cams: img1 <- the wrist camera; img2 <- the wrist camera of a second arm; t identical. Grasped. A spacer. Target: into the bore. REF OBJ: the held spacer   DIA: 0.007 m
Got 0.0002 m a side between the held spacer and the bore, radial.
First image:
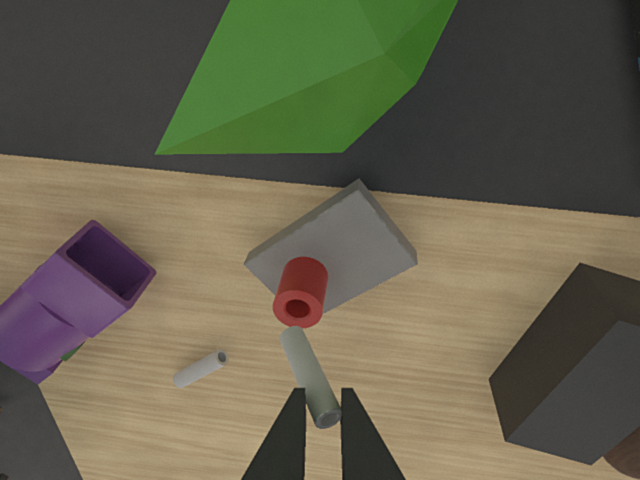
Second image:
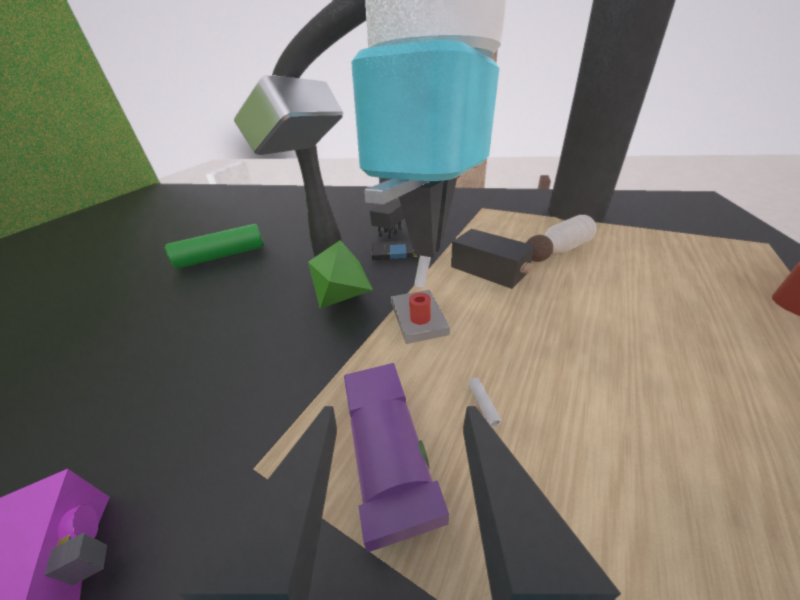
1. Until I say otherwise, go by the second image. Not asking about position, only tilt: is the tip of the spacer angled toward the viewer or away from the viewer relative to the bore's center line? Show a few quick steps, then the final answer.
If it were straight, the spacer would be seen about 56° from end-on
It's seen about 81° from end-on
Its tail end leans 81 - 56 = 25° away from the viewer, so its tip points toward the viewer
Final answer: Toward
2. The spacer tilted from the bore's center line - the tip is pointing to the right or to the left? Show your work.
Tip at (419, 286)
10 mm back along its center line: (422, 271)
If it were straight, that would be at (418, 273)
The difference has a component of 3.5 px to the right
At about 1.54 px/mm, that's 3.5 / 1.54 = 2.3 mm
Its tail end leans asin(2.3 / 10) = 13° that way, so its tip points to the left
Final answer: Left
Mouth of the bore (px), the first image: (297, 310)
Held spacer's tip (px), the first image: (291, 335)
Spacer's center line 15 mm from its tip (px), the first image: (310, 377)
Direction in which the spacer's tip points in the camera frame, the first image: [-0.37, -0.53, 0.76]
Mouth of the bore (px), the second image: (419, 298)
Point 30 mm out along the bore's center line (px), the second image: (418, 260)
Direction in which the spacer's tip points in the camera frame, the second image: [-0.18, 0.96, 0.21]
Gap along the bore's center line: 10.5 mm
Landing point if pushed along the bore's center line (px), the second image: (419, 298)
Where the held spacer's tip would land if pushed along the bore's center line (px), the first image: (297, 309)
